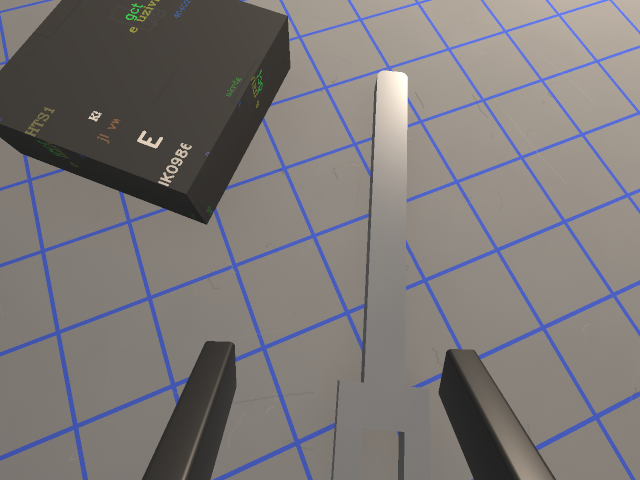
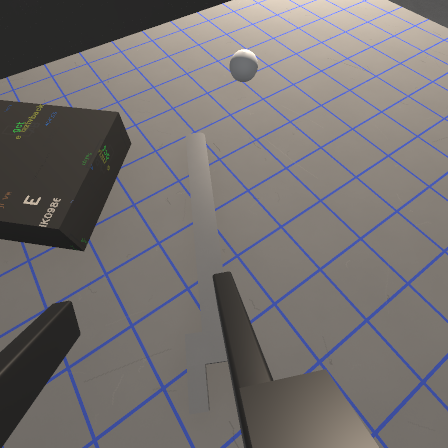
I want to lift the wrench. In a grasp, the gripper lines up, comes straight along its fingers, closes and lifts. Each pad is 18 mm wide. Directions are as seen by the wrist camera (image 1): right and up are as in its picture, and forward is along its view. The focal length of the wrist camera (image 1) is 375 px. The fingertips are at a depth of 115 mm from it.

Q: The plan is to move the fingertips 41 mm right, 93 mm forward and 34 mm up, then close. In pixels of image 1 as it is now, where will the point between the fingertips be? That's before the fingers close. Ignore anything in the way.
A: [404, 249]

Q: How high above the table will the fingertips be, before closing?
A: 14 mm

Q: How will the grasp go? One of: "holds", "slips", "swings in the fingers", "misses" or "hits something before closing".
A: holds
